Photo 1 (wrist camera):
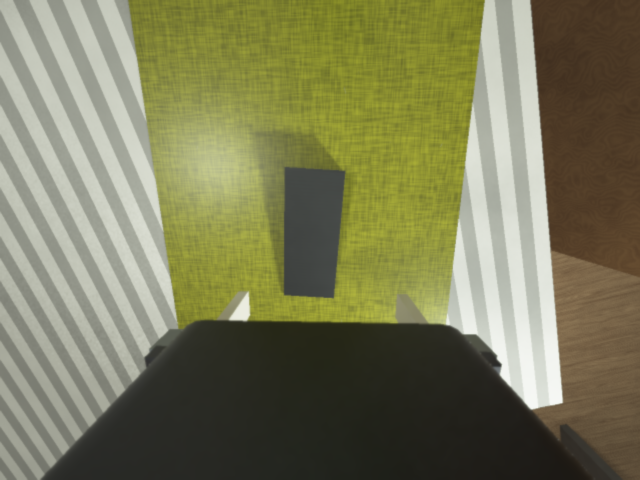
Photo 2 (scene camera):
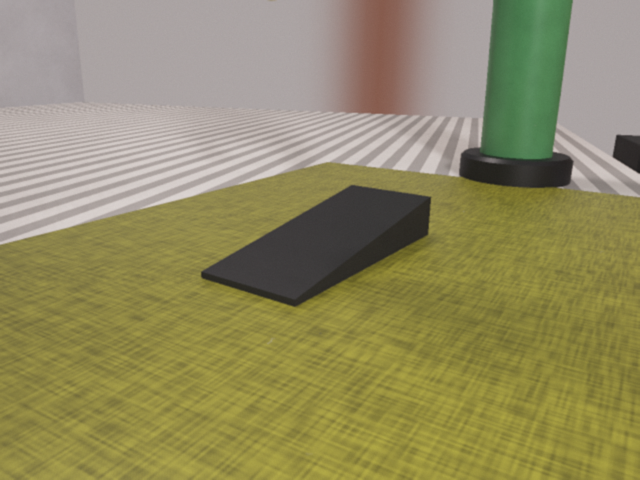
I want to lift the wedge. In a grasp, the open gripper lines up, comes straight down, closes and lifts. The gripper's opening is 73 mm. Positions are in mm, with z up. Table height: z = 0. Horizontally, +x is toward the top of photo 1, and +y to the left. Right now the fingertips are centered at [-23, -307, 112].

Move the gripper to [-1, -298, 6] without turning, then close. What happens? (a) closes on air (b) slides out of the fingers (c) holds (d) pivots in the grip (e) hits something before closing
c

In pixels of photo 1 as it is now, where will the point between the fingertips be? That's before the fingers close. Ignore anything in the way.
[312, 223]

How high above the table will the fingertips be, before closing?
6 mm

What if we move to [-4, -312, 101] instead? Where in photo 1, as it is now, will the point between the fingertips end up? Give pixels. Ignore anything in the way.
[332, 259]

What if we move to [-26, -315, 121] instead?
[337, 318]

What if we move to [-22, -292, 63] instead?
[300, 268]

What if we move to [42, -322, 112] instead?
[354, 168]

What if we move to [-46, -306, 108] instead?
[319, 337]

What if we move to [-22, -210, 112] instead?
[128, 300]

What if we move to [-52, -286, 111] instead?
[282, 352]

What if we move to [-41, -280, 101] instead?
[274, 321]
